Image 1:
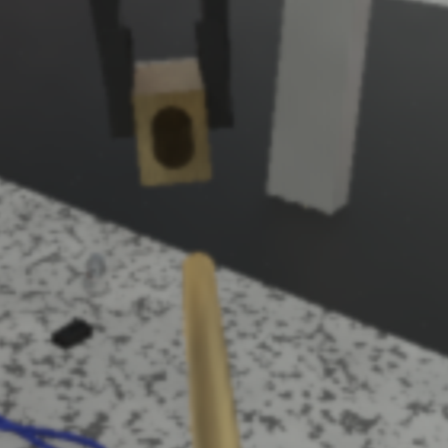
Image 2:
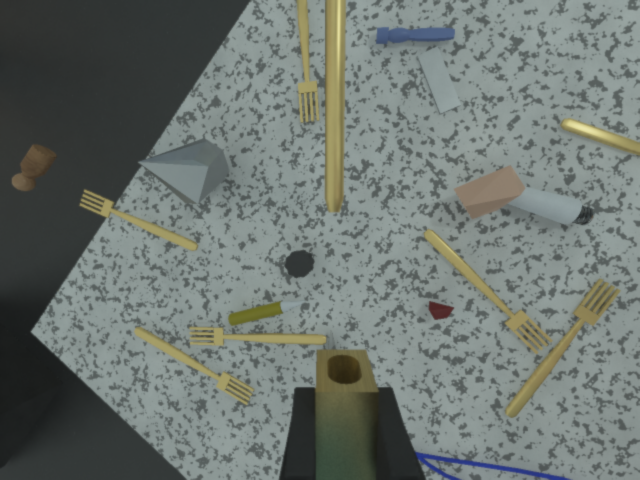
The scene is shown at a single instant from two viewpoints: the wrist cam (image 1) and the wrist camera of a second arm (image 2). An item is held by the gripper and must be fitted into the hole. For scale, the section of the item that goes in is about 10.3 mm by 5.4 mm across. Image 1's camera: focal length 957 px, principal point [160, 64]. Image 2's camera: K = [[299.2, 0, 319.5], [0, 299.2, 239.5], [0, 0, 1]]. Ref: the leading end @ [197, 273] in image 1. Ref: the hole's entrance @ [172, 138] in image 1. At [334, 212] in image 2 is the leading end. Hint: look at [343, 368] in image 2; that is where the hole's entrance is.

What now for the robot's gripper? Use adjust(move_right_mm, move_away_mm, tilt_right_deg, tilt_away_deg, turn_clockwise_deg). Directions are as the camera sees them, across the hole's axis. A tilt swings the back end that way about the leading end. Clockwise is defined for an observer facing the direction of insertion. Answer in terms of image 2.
adjust(3.2, -13.6, 0, 0, -5)
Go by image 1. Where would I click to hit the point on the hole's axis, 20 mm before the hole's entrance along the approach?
[174, 163]
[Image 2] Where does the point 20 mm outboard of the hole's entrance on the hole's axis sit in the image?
[344, 298]
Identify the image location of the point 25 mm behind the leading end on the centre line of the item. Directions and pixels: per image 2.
[334, 124]
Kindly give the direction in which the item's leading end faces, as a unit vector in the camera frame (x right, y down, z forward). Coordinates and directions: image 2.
[0.00, 0.99, 0.15]
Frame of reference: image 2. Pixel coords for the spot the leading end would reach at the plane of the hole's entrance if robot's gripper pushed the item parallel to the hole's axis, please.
[333, 343]
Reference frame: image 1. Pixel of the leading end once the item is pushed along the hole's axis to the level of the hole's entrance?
[188, 198]
